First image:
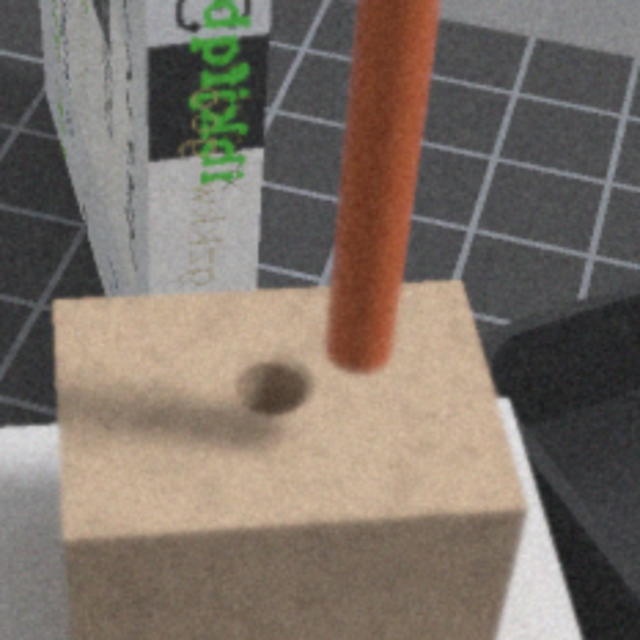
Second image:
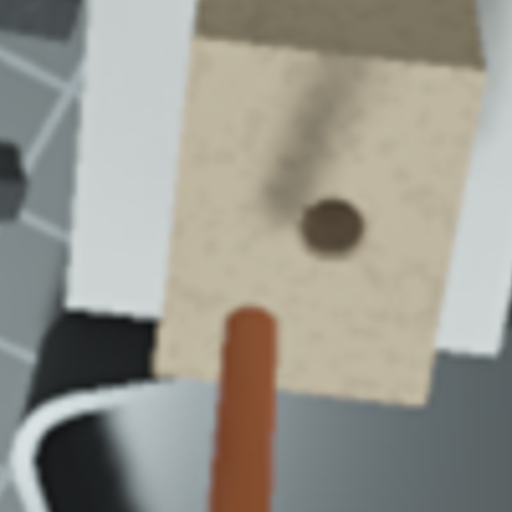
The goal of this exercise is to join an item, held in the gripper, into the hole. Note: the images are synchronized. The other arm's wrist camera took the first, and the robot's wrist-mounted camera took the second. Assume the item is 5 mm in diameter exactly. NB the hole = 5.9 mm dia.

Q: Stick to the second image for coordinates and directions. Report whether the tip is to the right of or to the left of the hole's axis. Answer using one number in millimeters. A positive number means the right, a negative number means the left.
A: -7.0
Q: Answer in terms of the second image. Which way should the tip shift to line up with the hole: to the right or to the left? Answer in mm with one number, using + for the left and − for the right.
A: -7.0
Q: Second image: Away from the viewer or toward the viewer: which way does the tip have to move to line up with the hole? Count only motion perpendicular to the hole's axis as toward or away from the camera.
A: Toward
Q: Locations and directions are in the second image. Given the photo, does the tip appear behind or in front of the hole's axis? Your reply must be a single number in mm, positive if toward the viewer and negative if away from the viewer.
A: -4.6
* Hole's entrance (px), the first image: (271, 383)
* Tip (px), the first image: (358, 350)
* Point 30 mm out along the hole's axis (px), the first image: (290, 75)
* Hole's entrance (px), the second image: (332, 229)
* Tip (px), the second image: (251, 328)
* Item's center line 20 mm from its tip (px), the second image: (242, 466)
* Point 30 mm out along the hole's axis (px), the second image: (333, 422)
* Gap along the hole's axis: 9.9 mm
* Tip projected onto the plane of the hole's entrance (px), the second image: (254, 270)
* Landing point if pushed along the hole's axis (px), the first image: (347, 439)
